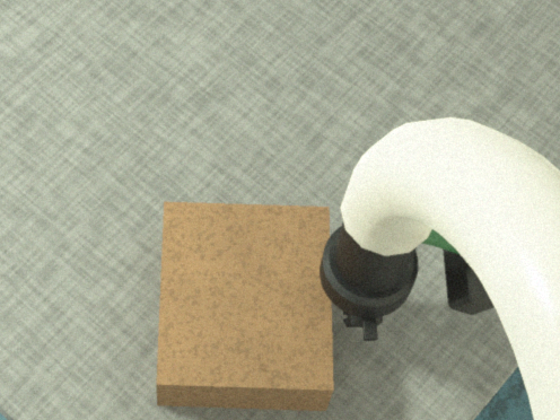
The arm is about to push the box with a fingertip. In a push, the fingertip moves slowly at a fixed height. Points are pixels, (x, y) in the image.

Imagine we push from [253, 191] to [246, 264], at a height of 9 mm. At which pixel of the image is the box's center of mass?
[244, 305]

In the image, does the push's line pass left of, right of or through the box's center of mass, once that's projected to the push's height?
Through it

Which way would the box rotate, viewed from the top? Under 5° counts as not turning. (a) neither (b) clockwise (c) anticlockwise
a
